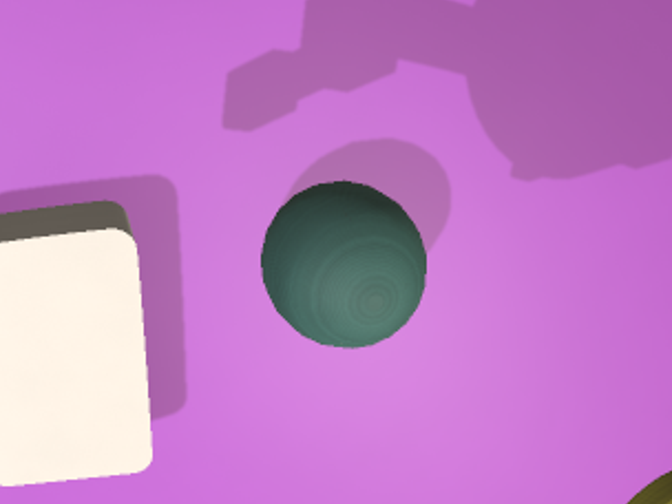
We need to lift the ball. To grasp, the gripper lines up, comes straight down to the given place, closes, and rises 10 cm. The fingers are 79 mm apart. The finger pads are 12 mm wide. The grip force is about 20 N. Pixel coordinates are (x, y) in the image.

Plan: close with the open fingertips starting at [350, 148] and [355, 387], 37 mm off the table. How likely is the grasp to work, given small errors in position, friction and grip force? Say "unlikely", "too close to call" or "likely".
too close to call
